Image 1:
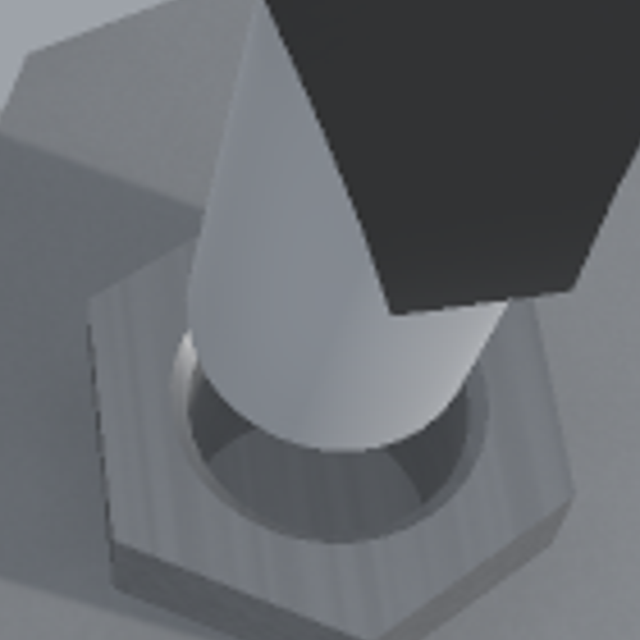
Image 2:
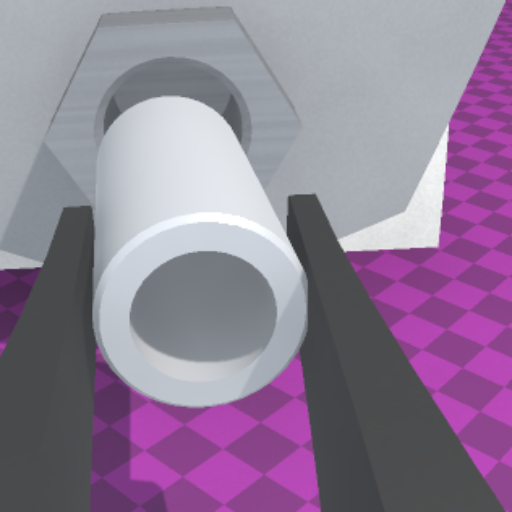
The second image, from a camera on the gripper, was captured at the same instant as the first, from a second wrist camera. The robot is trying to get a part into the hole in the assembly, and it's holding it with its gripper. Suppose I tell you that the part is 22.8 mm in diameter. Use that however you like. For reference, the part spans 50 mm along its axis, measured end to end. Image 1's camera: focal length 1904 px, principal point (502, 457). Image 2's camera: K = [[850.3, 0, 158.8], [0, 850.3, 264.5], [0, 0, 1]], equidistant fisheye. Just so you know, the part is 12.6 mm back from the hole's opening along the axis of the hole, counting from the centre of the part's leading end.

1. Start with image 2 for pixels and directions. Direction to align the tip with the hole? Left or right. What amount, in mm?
right, 0.6 mm

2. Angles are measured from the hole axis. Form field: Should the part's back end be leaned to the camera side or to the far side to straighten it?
The back end should be leaned 4.6° to the far side.

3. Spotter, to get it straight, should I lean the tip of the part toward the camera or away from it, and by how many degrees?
Toward the camera, 4.6°

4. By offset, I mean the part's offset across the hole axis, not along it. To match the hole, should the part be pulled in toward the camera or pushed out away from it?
Pulled in
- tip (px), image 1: (332, 316)
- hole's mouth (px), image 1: (331, 397)
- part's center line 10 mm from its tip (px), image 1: (356, 256)
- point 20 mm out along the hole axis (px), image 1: (355, 272)
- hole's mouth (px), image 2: (172, 133)
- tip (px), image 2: (169, 166)
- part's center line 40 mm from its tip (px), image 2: (194, 277)
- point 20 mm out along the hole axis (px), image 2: (173, 180)
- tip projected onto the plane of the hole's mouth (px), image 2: (169, 138)
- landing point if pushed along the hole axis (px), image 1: (319, 391)
